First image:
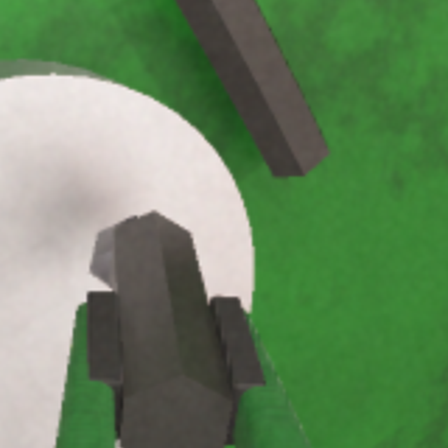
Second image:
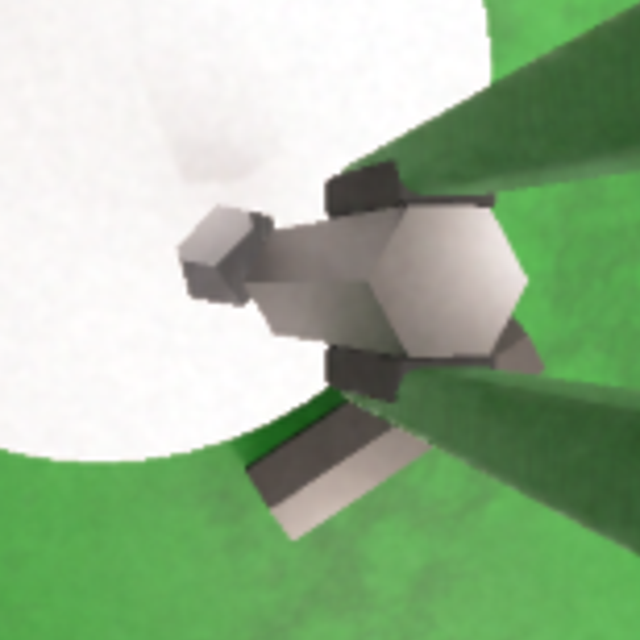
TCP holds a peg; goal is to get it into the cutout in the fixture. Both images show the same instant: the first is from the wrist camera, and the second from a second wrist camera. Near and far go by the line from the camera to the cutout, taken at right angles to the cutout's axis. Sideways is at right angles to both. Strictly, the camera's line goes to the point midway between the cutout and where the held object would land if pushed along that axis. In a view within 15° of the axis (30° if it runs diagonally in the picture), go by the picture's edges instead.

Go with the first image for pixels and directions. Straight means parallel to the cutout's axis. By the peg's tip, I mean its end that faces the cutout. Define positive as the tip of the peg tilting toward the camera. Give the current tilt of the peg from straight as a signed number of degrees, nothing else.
-14.6
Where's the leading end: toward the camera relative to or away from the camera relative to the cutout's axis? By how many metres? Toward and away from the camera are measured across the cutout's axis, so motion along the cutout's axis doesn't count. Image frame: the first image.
0.0060 m toward
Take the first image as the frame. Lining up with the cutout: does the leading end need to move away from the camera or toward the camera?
away
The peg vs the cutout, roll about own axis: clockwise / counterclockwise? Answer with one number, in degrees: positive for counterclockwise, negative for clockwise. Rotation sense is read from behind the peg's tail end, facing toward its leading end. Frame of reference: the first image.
10.5
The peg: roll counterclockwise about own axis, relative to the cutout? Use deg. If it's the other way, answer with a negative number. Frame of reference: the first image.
10.5
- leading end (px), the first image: [150, 250]
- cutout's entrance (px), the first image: [125, 254]
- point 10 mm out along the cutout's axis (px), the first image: [145, 271]
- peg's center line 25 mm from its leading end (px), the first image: [159, 310]
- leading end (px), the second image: [301, 282]
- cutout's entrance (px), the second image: [230, 257]
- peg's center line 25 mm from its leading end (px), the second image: [352, 281]
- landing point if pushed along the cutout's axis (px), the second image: [273, 247]
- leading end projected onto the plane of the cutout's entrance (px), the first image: [120, 226]
